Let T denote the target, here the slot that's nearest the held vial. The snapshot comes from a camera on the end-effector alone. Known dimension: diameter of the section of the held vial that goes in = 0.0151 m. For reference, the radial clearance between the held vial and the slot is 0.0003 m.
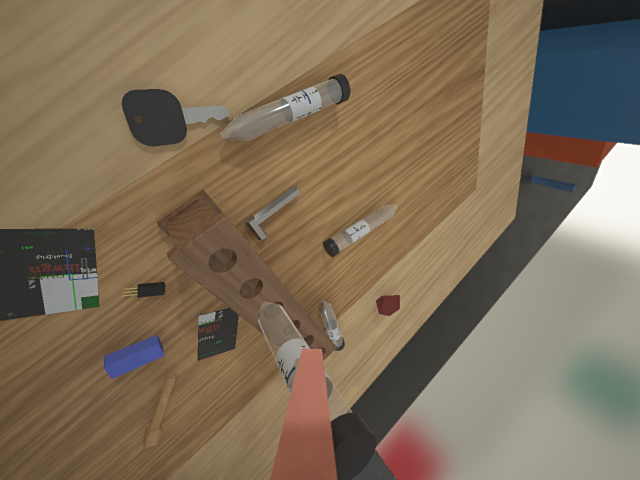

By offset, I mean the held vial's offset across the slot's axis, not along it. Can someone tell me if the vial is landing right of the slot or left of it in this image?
It's landing right of it.

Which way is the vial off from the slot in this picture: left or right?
right

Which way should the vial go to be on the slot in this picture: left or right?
left

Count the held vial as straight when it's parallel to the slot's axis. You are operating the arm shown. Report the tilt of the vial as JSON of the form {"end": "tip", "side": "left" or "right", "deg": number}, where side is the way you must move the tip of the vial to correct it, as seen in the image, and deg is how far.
{"end": "tip", "side": "left", "deg": 2.8}

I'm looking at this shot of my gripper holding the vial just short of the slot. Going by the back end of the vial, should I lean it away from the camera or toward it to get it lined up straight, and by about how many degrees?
Away from the camera, 14.5°
